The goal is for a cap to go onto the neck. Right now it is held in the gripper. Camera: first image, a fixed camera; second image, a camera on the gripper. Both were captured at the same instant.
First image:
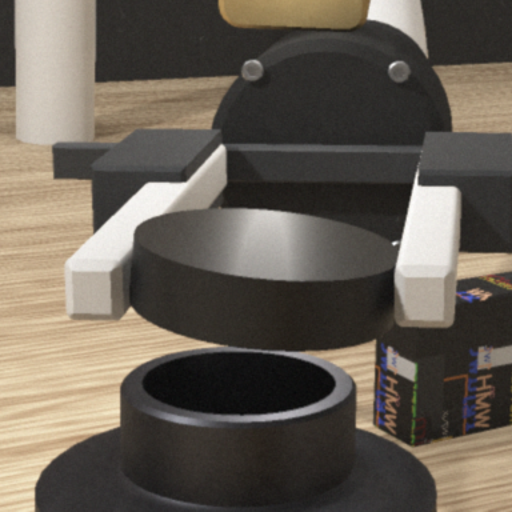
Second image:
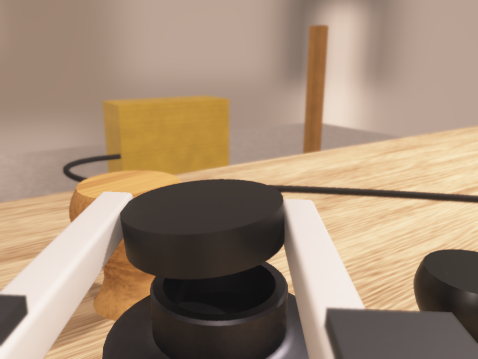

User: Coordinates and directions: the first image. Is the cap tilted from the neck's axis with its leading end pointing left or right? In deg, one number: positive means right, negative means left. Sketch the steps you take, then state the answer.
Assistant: Leading end at (262,308)
10 mm back along its center line: (267,251)
If it were straight, that would be at (263,251)
The difference has a component of 4.3 px right
At about 5.94 px/mm, that's 4.3 / 5.94 = 0.7 mm
Its rear end leans asin(0.7 / 10) = 4° that way, so its leading end points left
Answer: -4

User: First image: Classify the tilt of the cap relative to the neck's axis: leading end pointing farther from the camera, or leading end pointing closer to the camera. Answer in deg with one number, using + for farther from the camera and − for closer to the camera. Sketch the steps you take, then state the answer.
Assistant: If it were straight, the cap would be seen about 73° from end-on
It's seen about 73° from end-on
Its rear end leans 73 - 73 = 0°
Answer: 0

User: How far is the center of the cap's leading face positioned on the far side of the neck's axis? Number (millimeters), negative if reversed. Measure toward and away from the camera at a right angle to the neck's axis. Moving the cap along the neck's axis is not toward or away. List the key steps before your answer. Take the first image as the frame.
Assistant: The first image: leading end at (262,308), neck at (239,381)
The second image: leading end at (206,240), neck at (219,281)
Let g be the gap along the axis, d the offset away from the first image's camera, and s the offset to the right in the first image
s ≈ 3.7 mm
In the first image it looks 12.4 mm out along the axis: 0.94 g + 0.33 d = 12.4
In the second image it looks 11.6 mm out along the axis: 0.87 g - 0.49 d - 0.04 s = 11.6
Solving: g = 13.3 mm, d = -0.3 mm
Answer: -0.3
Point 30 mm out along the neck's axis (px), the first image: (242,211)
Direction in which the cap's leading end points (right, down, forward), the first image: [-0.11, 0.97, 0.22]
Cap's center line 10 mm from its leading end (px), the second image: (203,207)
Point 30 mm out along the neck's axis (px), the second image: (218,184)
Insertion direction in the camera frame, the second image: [-0.01, 0.96, 0.28]
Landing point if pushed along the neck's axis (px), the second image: (207,281)
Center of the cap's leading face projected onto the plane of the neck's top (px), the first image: (260,382)

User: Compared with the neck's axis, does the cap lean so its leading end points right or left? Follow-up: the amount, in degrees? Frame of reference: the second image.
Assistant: Right, 4 degrees

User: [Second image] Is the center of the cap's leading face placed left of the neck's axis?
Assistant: Yes
